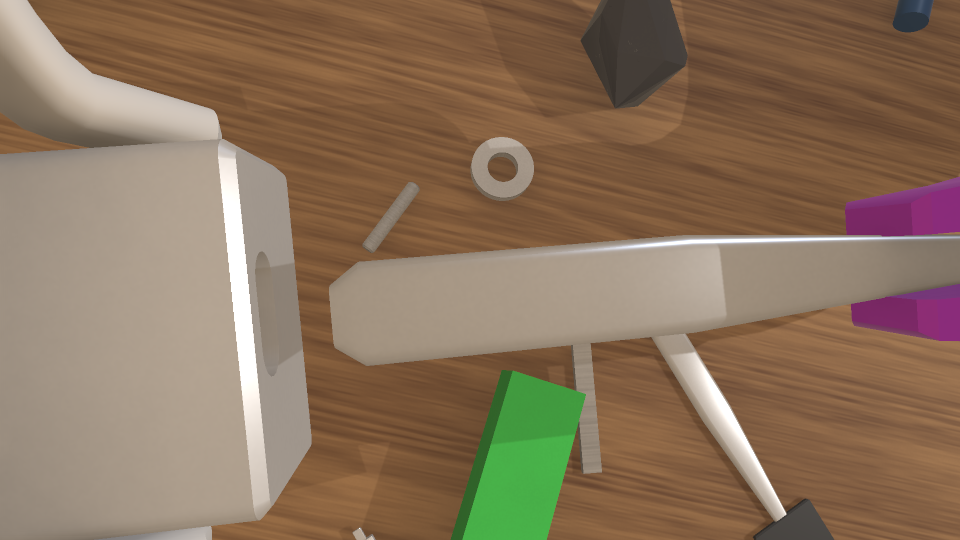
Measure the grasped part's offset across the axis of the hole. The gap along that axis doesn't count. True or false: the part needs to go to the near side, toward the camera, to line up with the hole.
False
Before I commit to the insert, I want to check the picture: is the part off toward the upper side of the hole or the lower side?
It's off toward the lower side in the picture.
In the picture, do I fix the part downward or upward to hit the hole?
Fix it upward in the picture.
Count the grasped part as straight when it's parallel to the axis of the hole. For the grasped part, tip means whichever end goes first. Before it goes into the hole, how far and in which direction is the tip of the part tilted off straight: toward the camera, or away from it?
2° toward the camera
